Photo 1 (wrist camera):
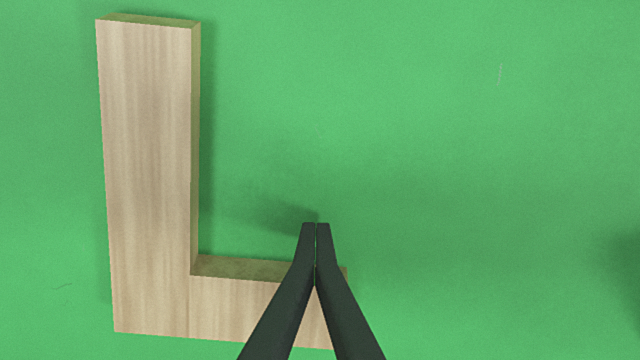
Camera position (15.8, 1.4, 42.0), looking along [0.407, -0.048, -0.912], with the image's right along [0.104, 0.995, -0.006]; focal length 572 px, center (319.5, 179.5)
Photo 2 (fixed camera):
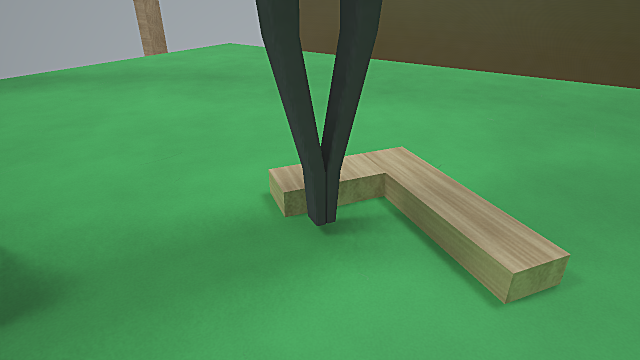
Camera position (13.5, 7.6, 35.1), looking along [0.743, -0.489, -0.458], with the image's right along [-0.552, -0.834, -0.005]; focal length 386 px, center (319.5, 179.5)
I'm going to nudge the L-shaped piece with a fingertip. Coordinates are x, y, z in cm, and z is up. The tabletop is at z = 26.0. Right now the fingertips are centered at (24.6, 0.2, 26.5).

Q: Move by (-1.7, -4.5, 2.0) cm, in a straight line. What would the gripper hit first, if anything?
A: Nothing

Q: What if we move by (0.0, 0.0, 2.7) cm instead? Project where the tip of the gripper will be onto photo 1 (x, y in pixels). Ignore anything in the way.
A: (314, 284)

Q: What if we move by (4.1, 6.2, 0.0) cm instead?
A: (513, 325)
